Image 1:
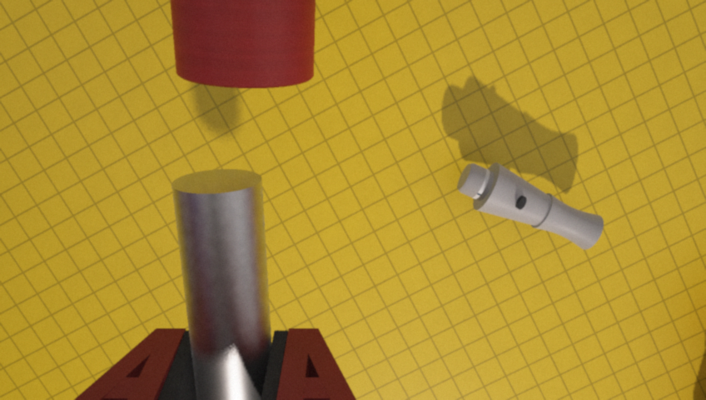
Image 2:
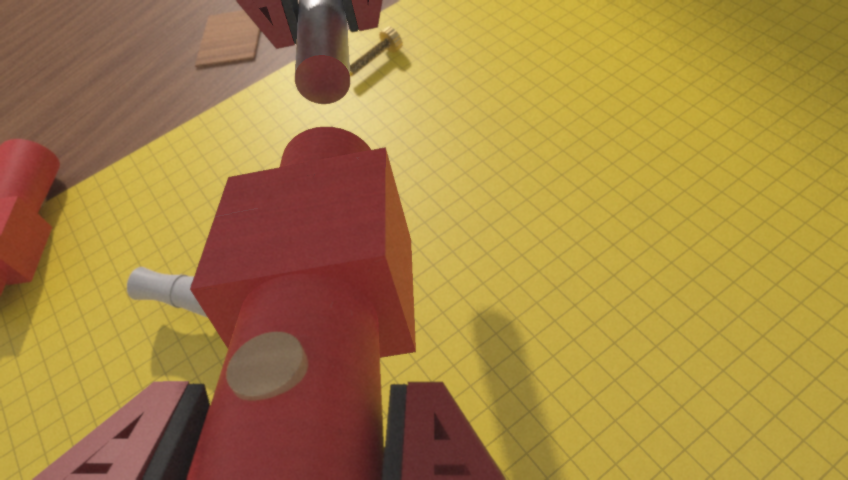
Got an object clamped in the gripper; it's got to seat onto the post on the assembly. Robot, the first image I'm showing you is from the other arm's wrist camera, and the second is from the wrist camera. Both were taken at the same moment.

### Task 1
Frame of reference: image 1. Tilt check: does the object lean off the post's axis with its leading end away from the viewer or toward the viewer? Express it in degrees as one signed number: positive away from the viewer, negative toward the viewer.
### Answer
6
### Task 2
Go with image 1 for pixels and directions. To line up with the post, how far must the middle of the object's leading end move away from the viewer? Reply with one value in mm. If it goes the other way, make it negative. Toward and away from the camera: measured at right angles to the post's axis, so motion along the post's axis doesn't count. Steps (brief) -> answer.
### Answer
Image 1: leading end at [246, 74], post at [217, 180]
Image 2: leading end at [329, 167], post at [322, 80]
Let g be the gap along the axis, d the offset away from image 1's camera, and s the offset to the right in image 1
s ≈ 4.9 mm
In image 1 it looks 14.9 mm out along the axis: 0.96 g + 0.27 d - 0.01 s = 14.9
In image 2 it looks 17.0 mm out along the axis: 0.51 g + 0.75 d + 0.42 s = 17.0
Solving: g = 12.3 mm, d = 11.5 mm
So: -11.5
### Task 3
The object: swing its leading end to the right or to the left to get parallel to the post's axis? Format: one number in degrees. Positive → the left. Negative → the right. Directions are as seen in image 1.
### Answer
-2
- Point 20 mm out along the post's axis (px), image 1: [203, 15]
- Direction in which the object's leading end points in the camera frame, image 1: [-0.06, 0.91, 0.41]
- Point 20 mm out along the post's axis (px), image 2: [322, 139]
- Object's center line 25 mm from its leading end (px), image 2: [319, 248]
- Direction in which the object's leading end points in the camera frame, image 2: [-0.04, -0.65, 0.76]
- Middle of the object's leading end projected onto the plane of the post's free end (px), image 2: [329, 131]
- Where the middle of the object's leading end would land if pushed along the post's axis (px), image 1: [252, 157]
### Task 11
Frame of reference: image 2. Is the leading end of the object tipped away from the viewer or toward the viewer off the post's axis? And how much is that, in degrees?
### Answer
4° away
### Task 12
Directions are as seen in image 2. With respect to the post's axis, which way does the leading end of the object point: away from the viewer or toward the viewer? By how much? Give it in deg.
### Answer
4° away
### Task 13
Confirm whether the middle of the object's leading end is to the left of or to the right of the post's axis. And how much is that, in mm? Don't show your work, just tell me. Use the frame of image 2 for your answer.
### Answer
1.3 mm right
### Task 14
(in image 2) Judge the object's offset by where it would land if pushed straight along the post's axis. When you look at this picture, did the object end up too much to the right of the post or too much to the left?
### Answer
right
